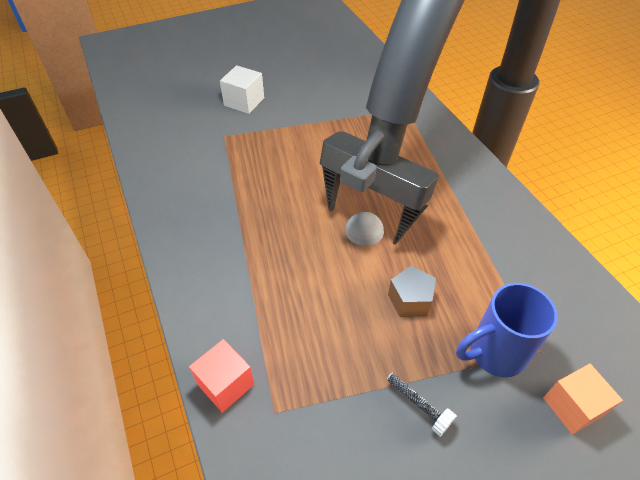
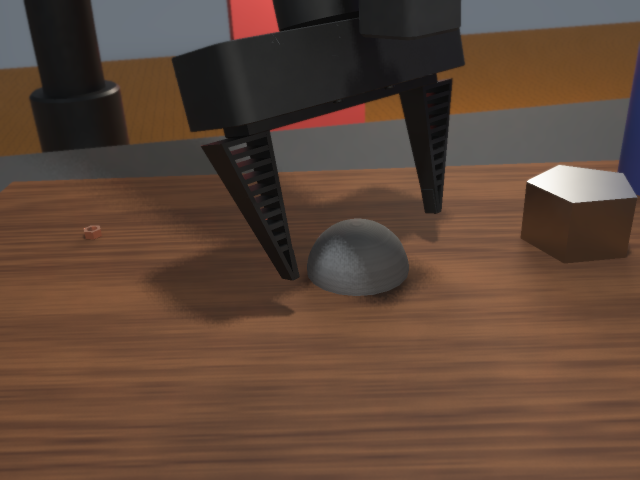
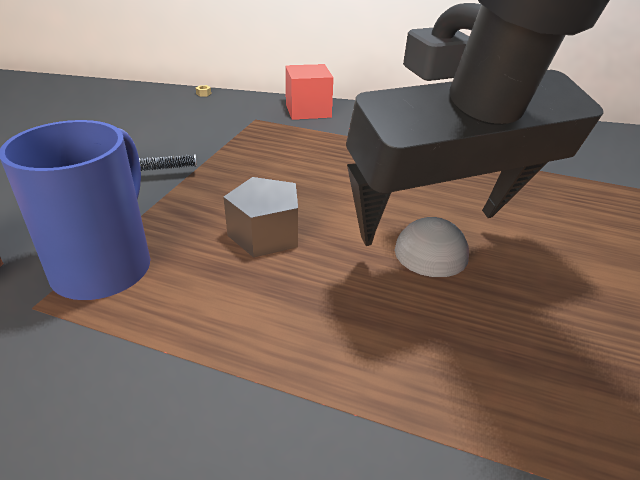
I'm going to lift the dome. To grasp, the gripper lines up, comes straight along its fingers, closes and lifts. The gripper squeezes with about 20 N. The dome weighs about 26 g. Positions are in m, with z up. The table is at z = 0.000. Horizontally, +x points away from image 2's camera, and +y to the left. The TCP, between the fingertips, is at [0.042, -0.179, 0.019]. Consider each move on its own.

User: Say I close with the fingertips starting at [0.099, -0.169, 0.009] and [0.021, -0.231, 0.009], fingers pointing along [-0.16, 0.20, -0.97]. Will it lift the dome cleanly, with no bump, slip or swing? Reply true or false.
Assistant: false

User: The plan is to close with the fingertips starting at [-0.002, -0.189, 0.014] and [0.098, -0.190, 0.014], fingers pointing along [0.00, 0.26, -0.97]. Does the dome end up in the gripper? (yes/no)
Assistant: no
